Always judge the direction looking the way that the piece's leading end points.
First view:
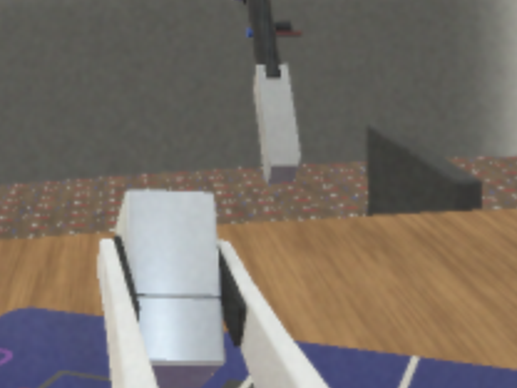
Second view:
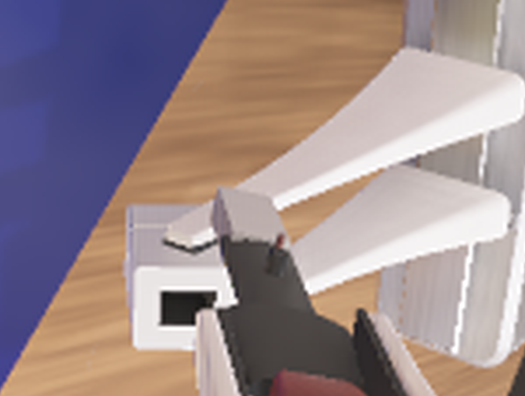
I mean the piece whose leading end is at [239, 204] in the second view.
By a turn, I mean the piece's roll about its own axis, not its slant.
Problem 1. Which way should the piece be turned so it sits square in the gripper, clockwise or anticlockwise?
anticlockwise
